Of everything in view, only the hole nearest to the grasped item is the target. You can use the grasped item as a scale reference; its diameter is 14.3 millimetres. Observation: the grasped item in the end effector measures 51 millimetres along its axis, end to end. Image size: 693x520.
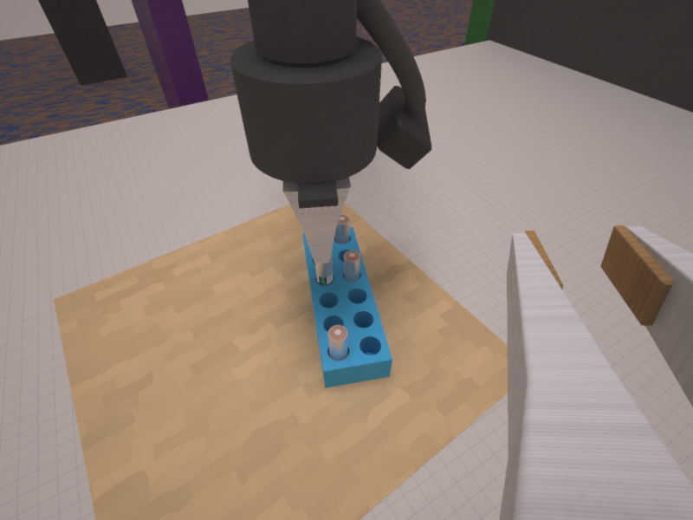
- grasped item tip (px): [324, 278]
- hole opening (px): [324, 278]
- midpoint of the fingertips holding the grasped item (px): [321, 252]
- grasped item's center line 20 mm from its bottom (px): [324, 265]
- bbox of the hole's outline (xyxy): [315, 271, 334, 285]
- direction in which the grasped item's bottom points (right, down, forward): [-0.02, 0.59, 0.81]
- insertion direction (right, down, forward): [0.00, 0.70, 0.72]
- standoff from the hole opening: 0.5 cm
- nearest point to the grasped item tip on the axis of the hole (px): [324, 275]
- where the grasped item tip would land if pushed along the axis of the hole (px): [324, 281]
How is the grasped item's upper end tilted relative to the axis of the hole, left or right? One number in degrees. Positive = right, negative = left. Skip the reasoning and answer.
1
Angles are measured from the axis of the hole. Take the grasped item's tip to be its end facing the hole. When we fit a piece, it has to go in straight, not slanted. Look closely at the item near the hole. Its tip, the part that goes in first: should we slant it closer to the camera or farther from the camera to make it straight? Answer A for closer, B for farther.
A
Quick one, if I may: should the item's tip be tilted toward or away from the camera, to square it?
Toward
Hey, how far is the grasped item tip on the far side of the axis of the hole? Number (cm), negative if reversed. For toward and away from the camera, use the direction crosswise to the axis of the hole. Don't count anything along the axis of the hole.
-0.4
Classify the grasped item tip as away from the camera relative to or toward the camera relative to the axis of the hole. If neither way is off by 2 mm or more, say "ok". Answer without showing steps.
toward
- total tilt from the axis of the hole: 9°
